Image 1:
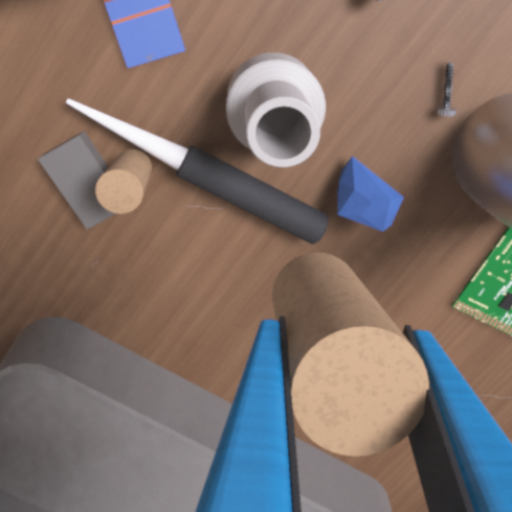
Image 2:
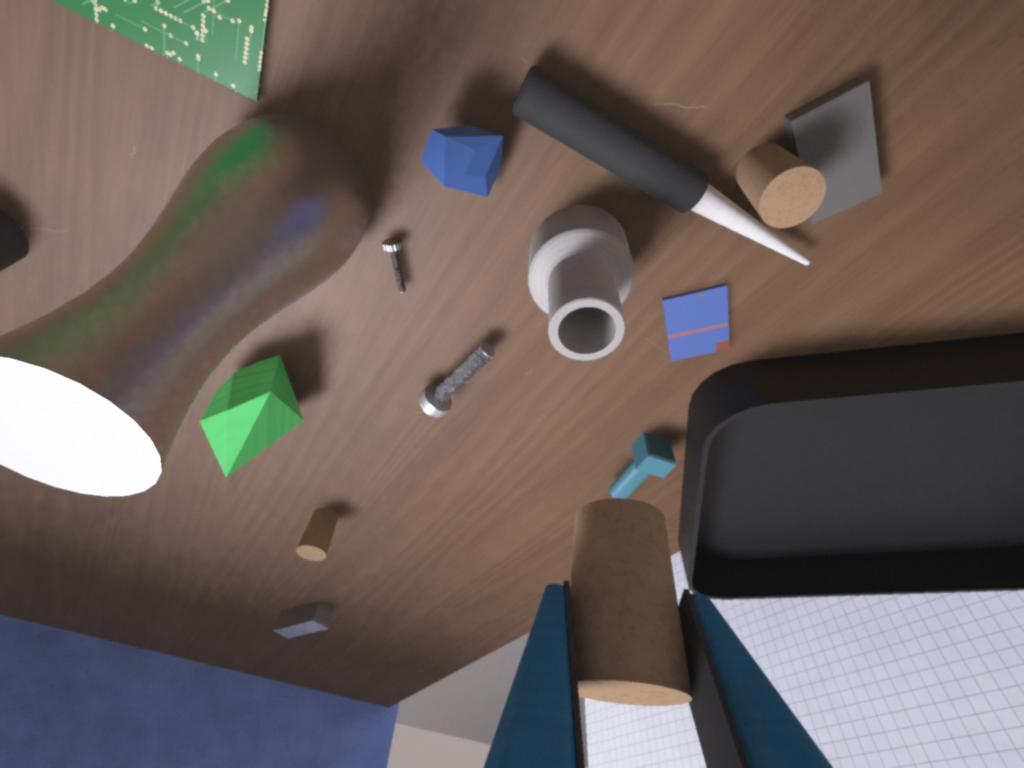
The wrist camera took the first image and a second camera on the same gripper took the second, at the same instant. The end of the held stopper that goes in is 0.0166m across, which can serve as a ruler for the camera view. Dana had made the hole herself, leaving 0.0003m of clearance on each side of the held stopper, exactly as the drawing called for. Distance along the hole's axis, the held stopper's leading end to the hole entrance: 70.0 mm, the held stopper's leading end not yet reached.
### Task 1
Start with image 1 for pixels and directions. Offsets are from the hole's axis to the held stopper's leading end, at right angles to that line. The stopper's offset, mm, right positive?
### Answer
-2.8 mm
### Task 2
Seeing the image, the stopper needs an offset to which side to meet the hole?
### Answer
The right
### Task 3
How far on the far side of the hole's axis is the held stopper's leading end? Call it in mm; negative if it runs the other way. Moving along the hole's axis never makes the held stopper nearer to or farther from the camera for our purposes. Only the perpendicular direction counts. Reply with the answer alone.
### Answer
8.6
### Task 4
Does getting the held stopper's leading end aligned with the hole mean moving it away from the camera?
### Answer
no
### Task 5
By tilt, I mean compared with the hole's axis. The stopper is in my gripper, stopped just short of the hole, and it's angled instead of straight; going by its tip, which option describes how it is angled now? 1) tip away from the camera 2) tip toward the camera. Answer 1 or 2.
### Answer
1
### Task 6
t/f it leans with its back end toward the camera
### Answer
true
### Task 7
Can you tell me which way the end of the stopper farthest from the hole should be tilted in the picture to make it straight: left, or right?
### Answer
Left
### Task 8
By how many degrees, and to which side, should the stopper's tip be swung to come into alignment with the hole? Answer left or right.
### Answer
5 degrees, right
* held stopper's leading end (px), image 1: [315, 294]
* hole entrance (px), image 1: [283, 133]
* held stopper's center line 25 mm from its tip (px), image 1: [357, 384]
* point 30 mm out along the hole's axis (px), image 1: [294, 167]
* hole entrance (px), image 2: [586, 331]
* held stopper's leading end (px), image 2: [619, 519]
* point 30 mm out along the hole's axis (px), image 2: [594, 400]
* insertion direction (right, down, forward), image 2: [0.05, -0.66, 0.75]
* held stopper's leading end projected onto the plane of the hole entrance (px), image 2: [590, 305]
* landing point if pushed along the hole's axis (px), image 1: [281, 160]
